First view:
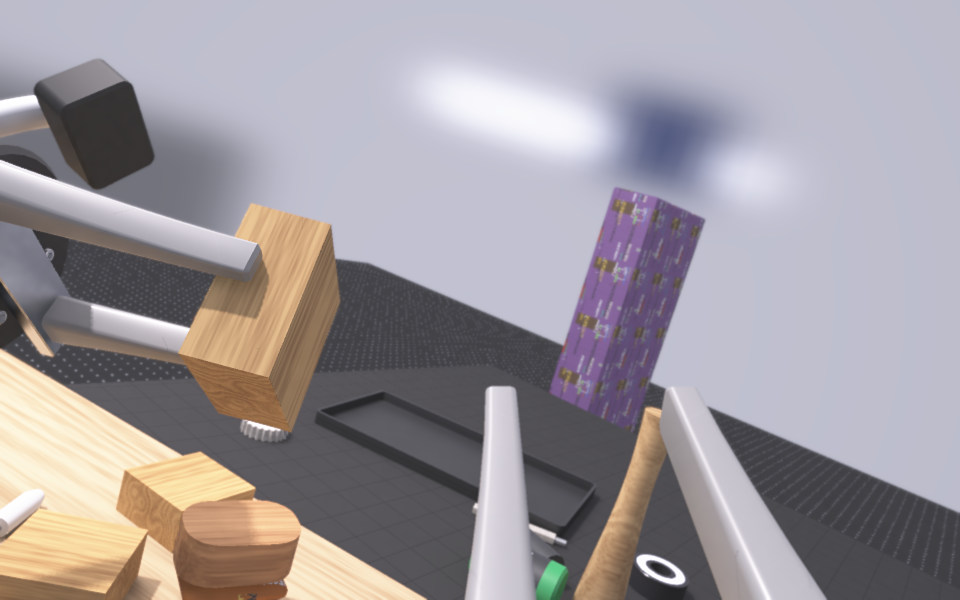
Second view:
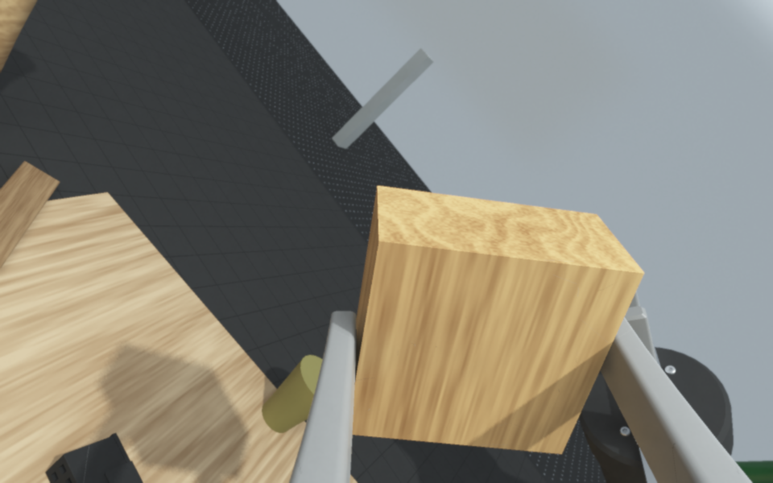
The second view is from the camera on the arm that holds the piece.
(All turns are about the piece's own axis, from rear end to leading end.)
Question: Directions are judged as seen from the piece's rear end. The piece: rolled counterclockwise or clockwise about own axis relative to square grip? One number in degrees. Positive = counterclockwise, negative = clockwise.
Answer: -8
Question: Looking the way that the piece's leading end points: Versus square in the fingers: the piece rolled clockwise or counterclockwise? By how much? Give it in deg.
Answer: Clockwise, 8 degrees
